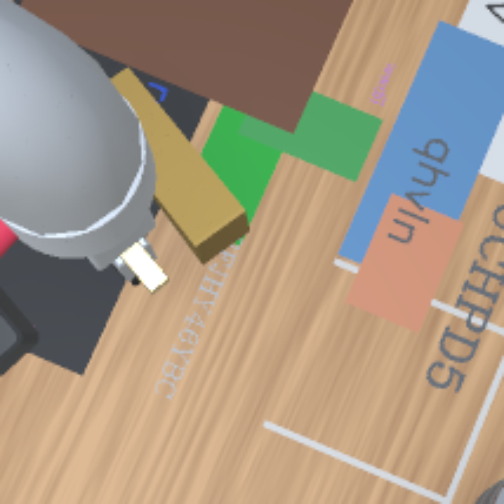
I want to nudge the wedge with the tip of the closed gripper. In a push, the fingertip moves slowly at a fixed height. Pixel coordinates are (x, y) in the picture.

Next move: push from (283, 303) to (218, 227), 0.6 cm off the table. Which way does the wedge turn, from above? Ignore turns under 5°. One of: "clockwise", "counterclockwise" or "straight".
straight
